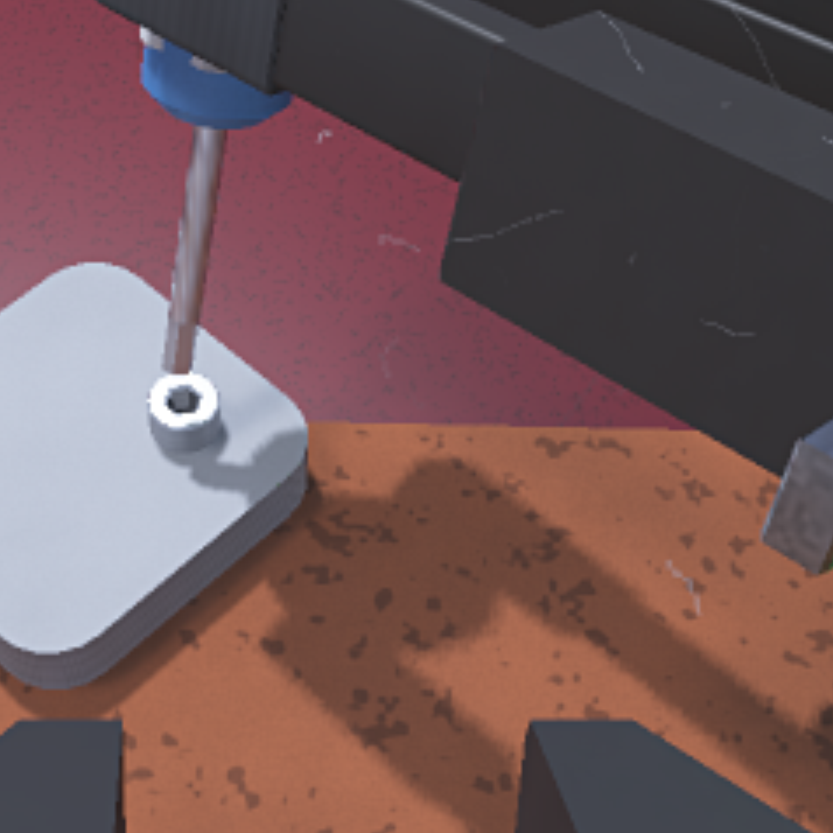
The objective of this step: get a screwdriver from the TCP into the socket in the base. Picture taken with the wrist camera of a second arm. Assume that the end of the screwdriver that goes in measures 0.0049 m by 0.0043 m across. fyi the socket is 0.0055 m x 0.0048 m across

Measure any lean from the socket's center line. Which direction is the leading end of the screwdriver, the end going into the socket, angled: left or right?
left

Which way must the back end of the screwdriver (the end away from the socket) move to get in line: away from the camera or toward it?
Toward it

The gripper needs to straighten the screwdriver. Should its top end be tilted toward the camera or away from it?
toward

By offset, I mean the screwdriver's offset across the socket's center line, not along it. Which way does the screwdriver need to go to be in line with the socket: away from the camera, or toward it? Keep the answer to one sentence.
It needs to go away from the camera.
